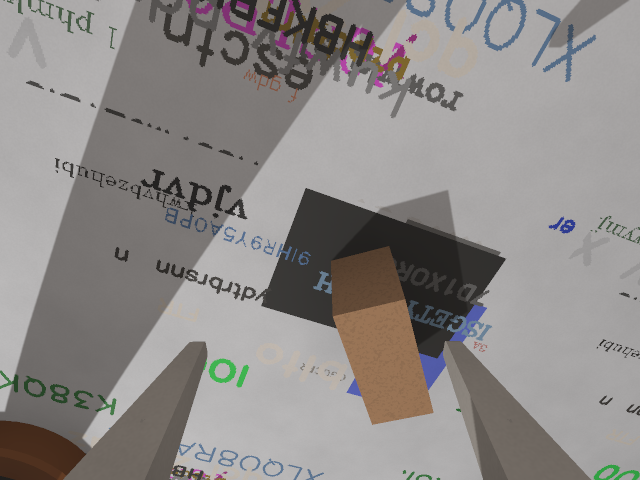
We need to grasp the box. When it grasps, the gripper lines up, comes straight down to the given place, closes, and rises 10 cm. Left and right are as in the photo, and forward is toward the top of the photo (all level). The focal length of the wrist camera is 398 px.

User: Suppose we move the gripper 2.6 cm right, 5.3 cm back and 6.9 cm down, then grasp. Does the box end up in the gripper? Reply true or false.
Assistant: true
